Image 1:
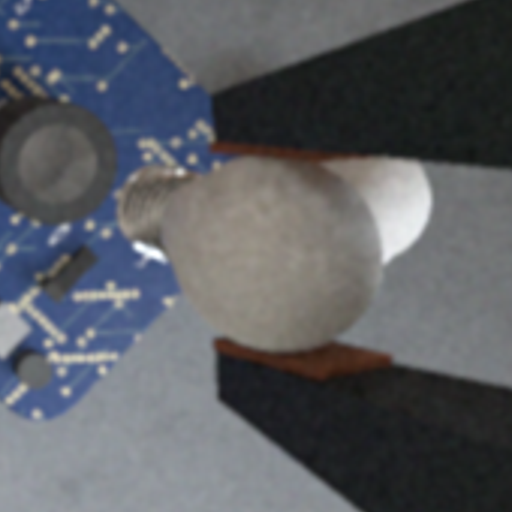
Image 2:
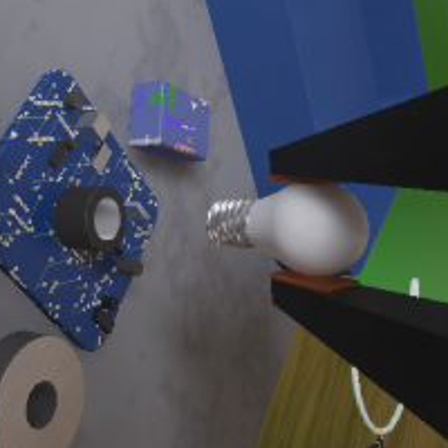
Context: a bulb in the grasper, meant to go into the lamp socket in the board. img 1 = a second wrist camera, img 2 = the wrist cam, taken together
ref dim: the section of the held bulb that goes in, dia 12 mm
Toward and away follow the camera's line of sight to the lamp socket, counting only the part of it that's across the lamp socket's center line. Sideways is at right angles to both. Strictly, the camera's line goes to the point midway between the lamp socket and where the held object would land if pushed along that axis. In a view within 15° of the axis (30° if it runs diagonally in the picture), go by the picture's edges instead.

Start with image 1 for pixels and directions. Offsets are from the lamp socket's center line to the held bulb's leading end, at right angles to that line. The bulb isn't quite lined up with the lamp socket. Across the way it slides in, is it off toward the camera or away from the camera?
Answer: away
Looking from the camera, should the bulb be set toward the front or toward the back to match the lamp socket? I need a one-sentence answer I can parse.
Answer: It should be set toward the front.
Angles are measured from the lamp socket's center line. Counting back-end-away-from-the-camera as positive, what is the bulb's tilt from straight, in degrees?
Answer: 7 degrees
